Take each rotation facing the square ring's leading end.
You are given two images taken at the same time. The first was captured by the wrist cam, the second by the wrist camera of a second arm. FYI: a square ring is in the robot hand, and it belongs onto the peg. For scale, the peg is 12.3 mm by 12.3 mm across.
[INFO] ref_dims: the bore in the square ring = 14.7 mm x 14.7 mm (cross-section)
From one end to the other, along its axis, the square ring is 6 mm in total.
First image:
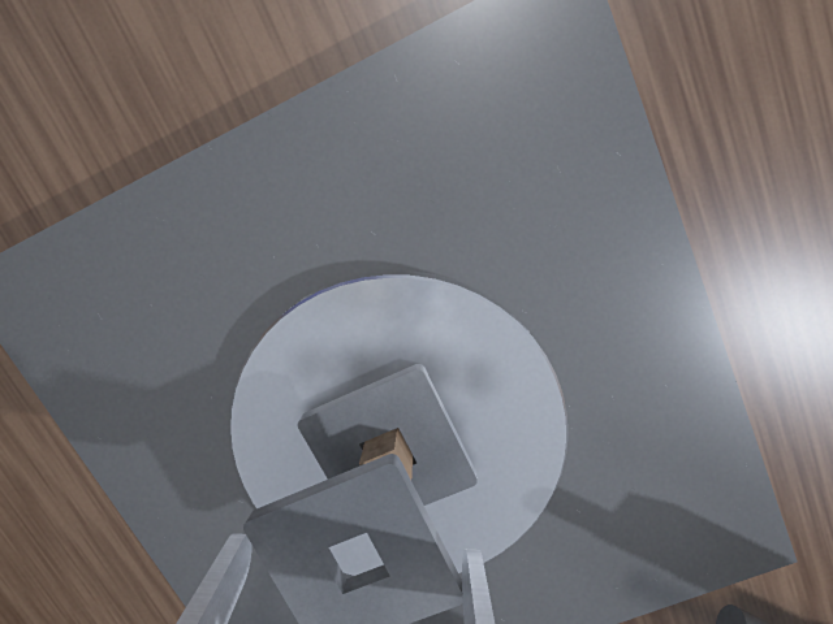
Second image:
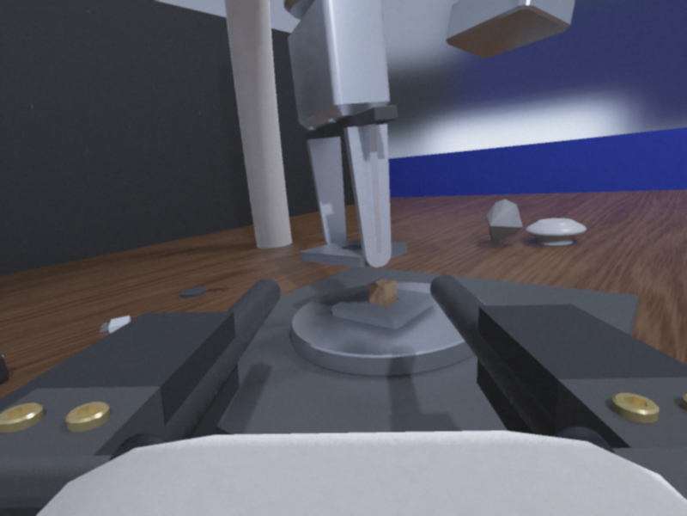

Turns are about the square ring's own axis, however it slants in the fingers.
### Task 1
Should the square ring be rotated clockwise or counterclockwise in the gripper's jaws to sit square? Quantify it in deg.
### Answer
counterclockwise, 29°

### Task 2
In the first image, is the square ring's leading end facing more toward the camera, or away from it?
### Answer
away
